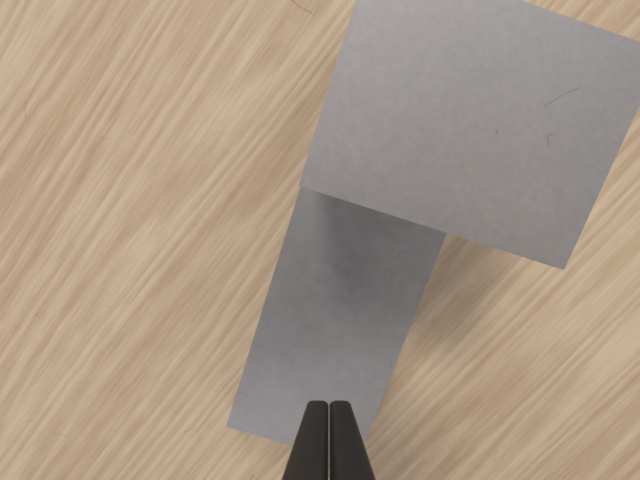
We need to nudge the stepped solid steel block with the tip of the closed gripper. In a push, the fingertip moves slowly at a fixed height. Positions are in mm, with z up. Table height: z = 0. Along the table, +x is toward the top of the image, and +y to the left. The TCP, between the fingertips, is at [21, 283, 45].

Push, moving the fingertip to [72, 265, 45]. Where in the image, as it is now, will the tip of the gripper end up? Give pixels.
[428, 175]

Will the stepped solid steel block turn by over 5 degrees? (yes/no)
no

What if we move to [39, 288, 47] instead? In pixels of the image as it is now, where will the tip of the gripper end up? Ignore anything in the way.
[303, 339]

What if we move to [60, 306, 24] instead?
[233, 213]
